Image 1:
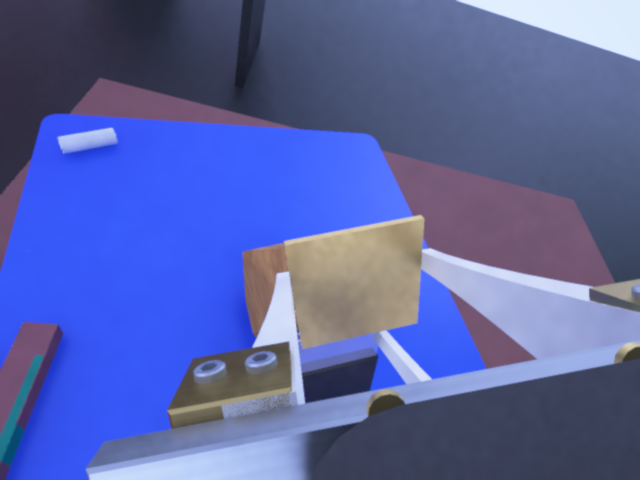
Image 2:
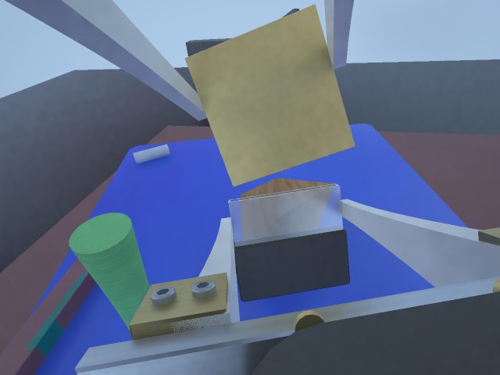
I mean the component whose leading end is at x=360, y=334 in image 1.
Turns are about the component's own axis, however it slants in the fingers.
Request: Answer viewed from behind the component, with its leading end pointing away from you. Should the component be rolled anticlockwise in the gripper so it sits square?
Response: no
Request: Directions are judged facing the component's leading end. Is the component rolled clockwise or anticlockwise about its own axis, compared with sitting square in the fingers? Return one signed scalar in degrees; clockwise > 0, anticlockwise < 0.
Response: +3
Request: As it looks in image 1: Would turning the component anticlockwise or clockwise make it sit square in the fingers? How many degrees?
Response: 3 degrees clockwise
